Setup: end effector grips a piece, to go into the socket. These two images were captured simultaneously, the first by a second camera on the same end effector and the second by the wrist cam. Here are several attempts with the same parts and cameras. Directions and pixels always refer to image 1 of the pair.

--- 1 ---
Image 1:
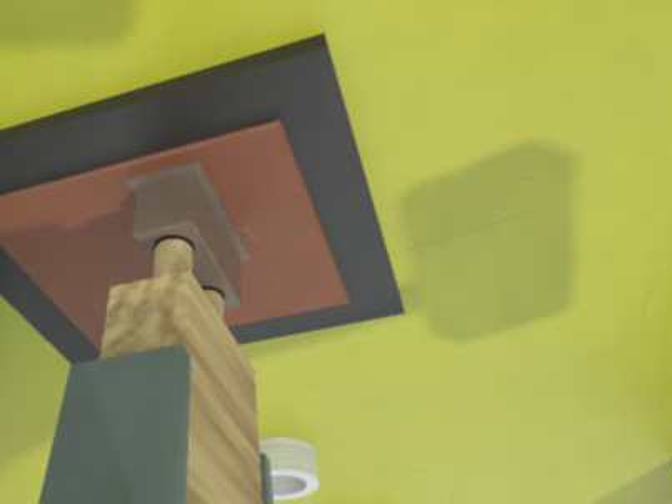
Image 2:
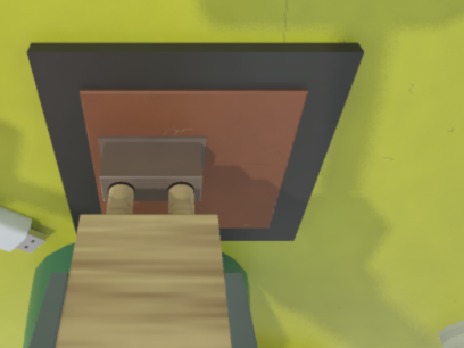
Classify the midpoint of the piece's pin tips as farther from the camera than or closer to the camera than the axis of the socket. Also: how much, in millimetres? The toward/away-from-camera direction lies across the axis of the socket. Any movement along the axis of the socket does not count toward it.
0.0 mm
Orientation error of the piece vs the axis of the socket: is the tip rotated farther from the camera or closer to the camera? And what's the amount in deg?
0°
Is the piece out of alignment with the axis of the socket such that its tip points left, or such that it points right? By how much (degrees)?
0°

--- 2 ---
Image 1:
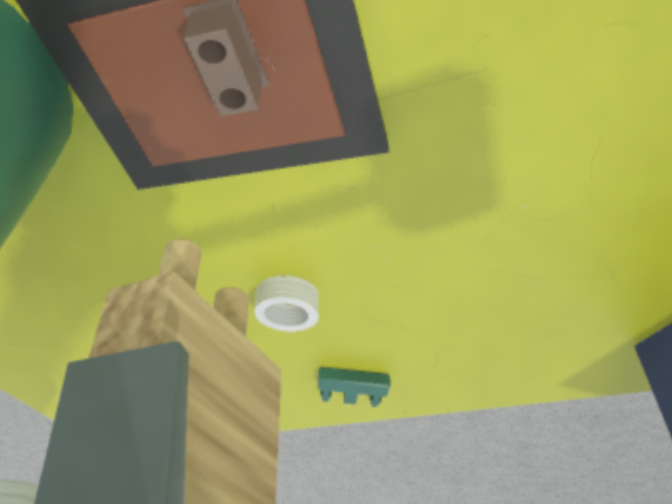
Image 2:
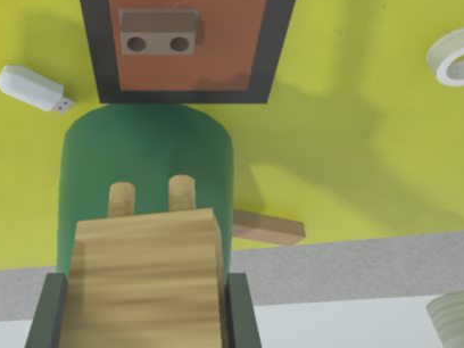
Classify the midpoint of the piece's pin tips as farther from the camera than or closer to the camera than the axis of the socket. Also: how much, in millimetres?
Closer, 2.9 mm
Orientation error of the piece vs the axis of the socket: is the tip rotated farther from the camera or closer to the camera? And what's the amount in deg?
0°
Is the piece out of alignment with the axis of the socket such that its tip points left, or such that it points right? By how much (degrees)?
0°
